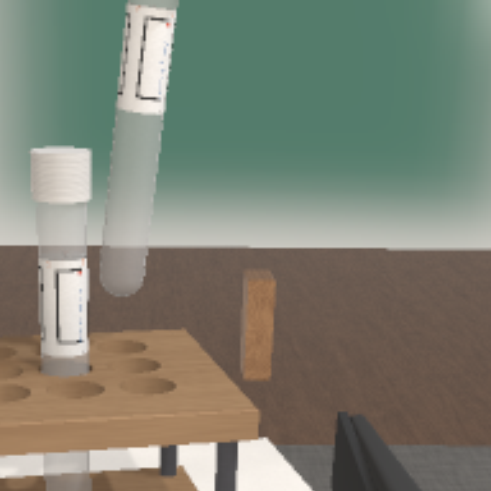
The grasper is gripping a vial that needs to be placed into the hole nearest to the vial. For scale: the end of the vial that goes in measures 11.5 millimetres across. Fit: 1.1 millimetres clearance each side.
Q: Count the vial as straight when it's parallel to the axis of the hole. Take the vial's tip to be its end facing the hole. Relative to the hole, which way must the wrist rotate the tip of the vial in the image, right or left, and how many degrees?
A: Right, 6.5 degrees
